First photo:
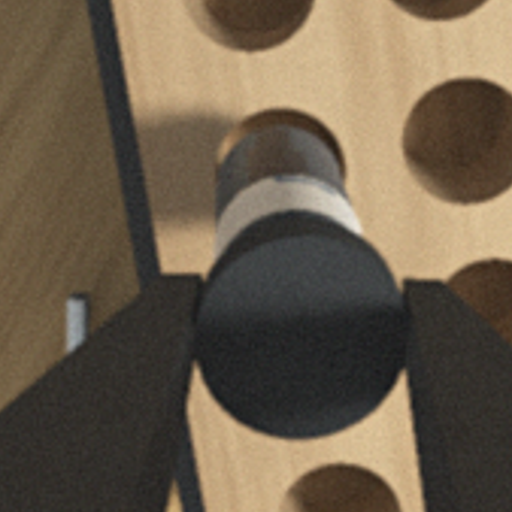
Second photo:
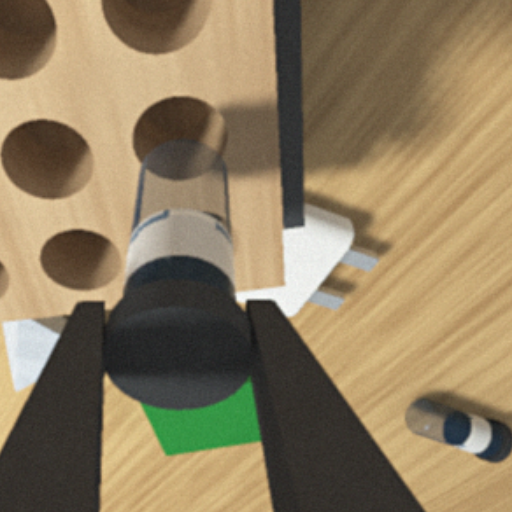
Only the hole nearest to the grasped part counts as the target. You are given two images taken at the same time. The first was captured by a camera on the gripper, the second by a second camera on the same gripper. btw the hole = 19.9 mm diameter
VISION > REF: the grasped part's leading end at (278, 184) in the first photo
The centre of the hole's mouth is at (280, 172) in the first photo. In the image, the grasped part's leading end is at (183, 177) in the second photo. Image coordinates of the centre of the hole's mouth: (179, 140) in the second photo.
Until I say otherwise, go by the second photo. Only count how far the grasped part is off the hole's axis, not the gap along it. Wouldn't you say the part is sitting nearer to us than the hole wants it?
No
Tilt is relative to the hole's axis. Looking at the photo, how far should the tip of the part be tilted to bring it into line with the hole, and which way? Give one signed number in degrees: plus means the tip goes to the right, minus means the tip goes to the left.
-3.0°
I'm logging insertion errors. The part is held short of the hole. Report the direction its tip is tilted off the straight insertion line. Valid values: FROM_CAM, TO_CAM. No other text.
FROM_CAM
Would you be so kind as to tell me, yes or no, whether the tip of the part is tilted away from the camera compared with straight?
Yes
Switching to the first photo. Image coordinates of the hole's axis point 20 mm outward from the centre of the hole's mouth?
(280, 209)
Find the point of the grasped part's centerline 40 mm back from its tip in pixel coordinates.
(296, 299)
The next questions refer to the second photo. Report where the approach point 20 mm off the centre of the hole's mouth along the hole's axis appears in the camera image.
(183, 195)
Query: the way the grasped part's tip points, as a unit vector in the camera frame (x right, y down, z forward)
[0.06, -0.66, 0.75]
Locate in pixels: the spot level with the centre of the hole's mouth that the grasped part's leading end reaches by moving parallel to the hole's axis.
(181, 145)
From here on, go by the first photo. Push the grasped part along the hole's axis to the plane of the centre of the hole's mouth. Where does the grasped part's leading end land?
(278, 164)
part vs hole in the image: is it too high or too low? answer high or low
high
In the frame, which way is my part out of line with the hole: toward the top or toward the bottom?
top
